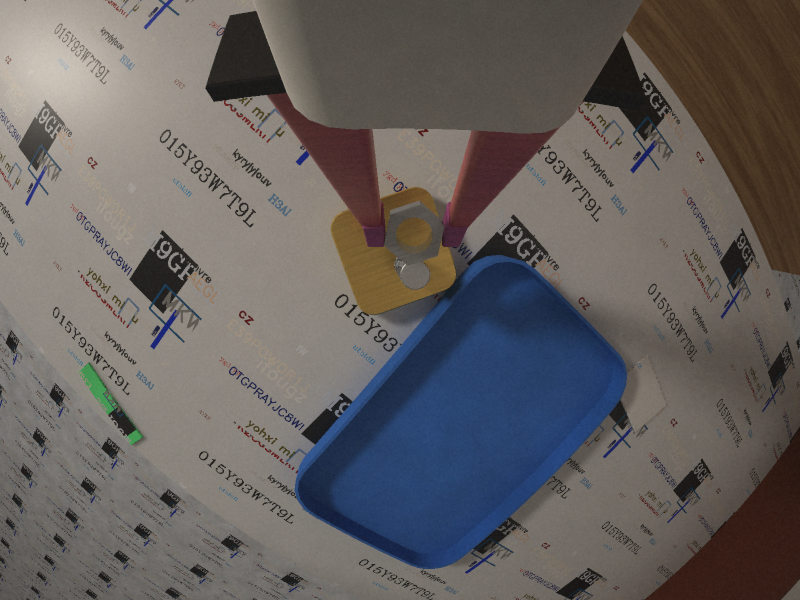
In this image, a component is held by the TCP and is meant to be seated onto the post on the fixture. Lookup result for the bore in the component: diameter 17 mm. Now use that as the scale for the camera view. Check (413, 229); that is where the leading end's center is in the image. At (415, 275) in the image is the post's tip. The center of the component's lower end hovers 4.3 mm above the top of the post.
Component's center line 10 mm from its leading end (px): (413, 233)
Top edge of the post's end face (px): (415, 260)
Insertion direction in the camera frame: [-0.08, -0.20, 0.98]
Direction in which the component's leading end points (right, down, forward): [0.00, -0.37, 0.93]
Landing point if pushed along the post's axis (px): (412, 229)
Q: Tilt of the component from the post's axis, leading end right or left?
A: Right
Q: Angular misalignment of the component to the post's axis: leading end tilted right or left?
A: Right
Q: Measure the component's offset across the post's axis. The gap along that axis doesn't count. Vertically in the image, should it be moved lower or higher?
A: Lower
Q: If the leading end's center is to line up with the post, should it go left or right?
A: Right
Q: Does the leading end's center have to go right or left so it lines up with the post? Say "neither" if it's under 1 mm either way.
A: Right
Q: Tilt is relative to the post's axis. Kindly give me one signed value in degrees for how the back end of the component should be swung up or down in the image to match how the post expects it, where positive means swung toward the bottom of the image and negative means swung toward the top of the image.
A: -10°
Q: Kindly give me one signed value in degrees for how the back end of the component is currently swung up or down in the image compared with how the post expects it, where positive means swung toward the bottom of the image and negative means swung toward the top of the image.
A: +10°
